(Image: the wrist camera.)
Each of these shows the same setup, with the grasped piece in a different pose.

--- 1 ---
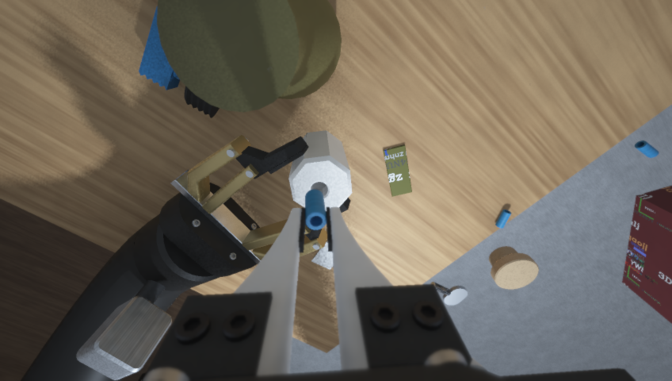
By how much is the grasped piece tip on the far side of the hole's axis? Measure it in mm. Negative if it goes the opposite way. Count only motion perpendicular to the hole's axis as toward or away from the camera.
-10.4
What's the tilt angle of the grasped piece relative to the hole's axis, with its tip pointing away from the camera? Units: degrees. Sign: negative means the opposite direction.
0
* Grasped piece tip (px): (314, 197)

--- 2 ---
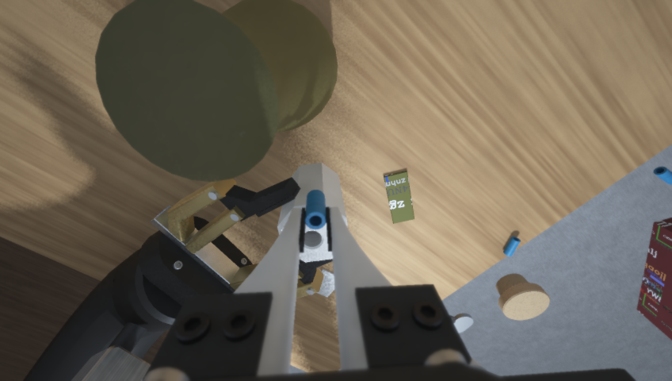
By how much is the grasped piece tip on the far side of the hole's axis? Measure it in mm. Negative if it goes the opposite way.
-23.6
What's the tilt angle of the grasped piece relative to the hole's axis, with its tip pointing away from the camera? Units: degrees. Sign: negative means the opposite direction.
0
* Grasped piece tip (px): (315, 197)

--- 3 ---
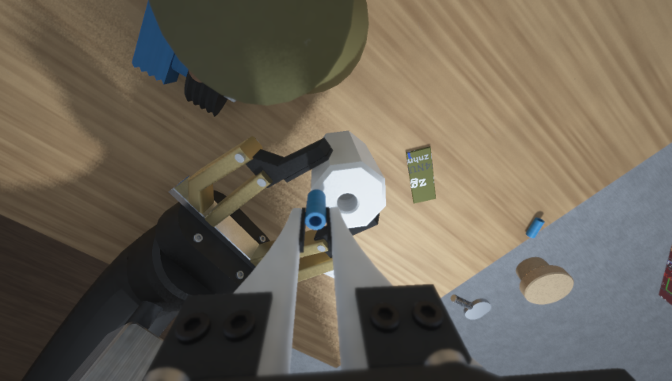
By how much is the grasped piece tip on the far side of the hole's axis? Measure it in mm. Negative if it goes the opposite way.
-5.7
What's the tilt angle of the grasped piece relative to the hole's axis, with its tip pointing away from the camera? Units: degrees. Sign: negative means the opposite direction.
0
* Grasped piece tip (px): (316, 197)
